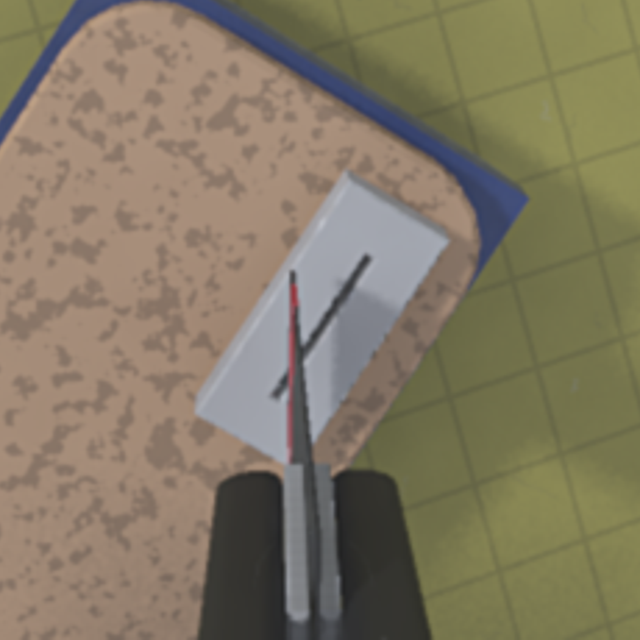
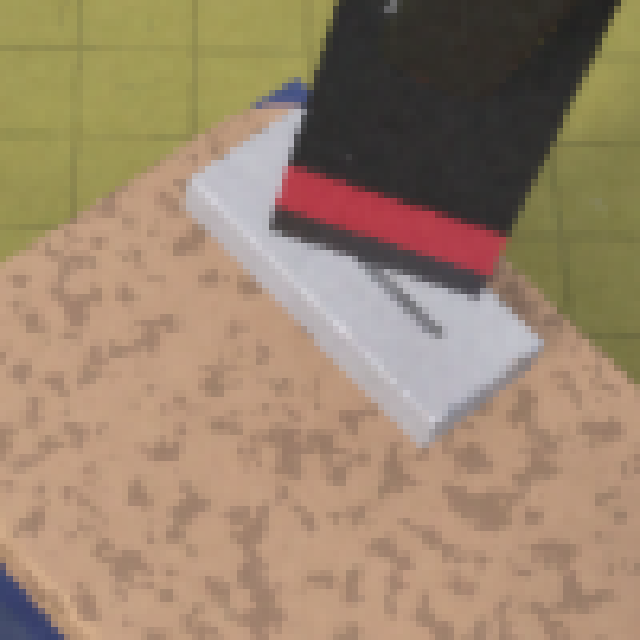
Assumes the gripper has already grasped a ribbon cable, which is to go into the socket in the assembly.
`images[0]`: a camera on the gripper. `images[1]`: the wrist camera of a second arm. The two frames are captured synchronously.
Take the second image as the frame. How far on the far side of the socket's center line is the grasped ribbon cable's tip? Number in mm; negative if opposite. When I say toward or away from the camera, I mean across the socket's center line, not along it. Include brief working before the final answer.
The second image: leading end at [373, 261], socket at [364, 257]
The first image: leading end at [290, 354], socket at [322, 328]
Let g be the gap along the axis, d the offset away from the second image's camera, and s the offset to the right in the second image
s ≈ 0.9 mm
In the second image it looks -0.1 mm out along the axis: 0.58 g + 0.81 d = -0.1
In the first image it looks -4.0 mm across the axis (right is positive): 0.99 d - 0.16 s = -4.0
Solving: g = 5.3 mm, d = -3.9 mm
Final answer: -3.9
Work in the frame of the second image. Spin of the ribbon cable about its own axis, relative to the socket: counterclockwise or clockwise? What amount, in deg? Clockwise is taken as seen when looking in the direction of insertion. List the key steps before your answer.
Across its leading end, its midline runs from [270, 228] to [477, 295]
Matched to the socket, that would run from [301, 189] to [448, 336]
So it's rolled about 32° counterclockwise
Final answer: counterclockwise, 32°
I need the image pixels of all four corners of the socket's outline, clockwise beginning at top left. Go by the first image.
[365, 254], [373, 259], [279, 401], [271, 396]
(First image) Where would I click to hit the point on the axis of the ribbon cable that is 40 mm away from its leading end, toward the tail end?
[307, 564]
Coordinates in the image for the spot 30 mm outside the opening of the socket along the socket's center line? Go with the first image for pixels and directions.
[338, 455]
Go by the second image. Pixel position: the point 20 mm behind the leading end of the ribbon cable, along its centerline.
[424, 130]
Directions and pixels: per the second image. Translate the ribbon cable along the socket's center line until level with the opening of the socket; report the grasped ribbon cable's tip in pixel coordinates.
[362, 292]
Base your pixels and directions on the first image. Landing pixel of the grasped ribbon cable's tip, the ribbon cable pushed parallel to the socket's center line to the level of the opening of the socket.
[289, 335]
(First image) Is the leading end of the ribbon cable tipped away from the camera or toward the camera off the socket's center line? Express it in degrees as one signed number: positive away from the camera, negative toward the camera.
-1
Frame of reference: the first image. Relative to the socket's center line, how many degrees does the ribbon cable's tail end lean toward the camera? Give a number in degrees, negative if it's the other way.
-1
